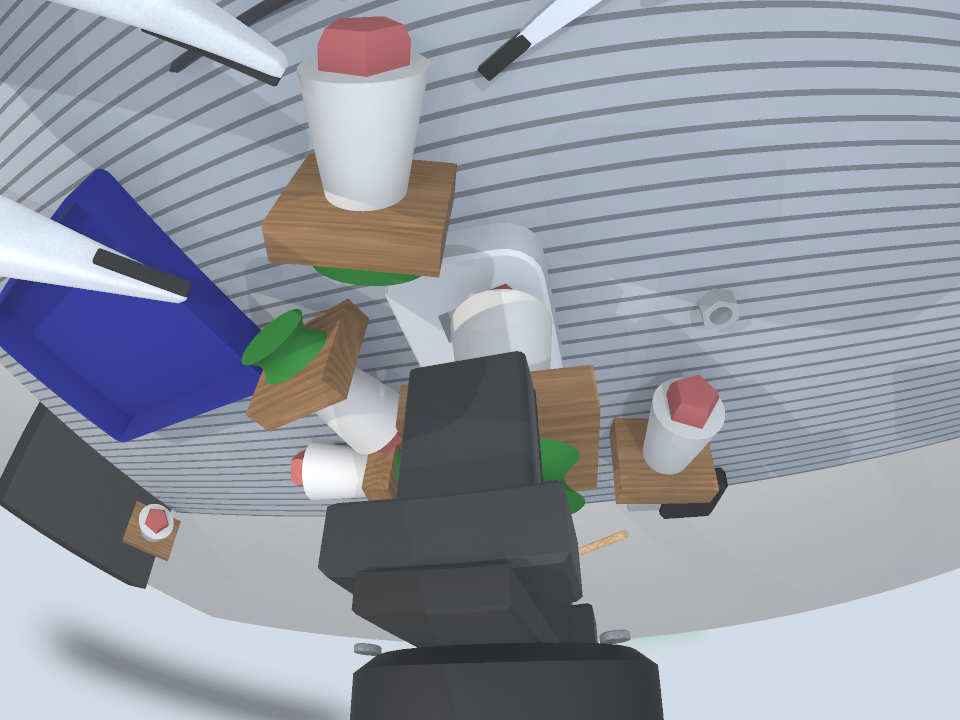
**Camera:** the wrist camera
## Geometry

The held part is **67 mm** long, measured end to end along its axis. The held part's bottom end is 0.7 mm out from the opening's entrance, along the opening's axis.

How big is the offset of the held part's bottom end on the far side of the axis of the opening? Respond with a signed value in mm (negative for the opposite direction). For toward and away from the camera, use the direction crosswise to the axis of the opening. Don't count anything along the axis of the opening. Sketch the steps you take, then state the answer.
Tip at [500, 305], opening at [469, 326]
Gap along the axis ≈ 0.7 mm
Pushed straight in, it lands at [500, 303]
Its miss has a component of 24.9 px nearer to the camera
Scale that way ≈ 2.32 px/mm
Offset = 24.9 / 2.32 = 10.7 mm
Answer: -10.7
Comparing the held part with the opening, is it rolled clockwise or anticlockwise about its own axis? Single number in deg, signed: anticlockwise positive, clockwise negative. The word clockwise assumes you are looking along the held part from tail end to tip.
-5
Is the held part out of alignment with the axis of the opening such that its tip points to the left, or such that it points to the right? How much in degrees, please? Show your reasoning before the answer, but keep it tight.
Tip at [500, 305]
10 mm back along its center line: [501, 328]
If it were straight, that would be at [499, 328]
The difference has a component of 2.1 px to the right
At about 3.46 px/mm, that's 2.1 / 3.46 = 0.6 mm
Its tail end leans asin(0.6 / 10) = 3° that way, so its tip points to the left
Answer: 3° left
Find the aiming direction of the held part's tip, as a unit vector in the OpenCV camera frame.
[0.00, -0.74, 0.67]
